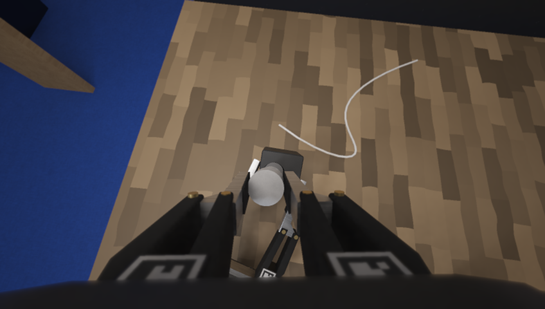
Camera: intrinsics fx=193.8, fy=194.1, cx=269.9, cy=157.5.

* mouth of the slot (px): (273, 173)
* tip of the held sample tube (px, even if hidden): (273, 172)
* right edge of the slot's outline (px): (284, 173)
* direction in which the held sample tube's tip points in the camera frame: [0.09, -0.07, 0.99]
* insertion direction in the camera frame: [0.02, -0.12, 0.99]
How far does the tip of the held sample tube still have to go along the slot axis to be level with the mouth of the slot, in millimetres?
Can't tell exactly from nearly end-on: roughly 0 to 21 mm. A side view would help.
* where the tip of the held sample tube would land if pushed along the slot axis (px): (273, 171)
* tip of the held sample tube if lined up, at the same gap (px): (273, 174)
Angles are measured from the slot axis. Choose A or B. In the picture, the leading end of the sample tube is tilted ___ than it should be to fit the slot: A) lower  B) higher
A
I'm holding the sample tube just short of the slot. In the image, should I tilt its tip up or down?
Up
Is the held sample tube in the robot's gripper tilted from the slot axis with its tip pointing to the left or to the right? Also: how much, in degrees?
4° right
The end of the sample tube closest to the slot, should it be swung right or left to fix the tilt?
It should be swung left.
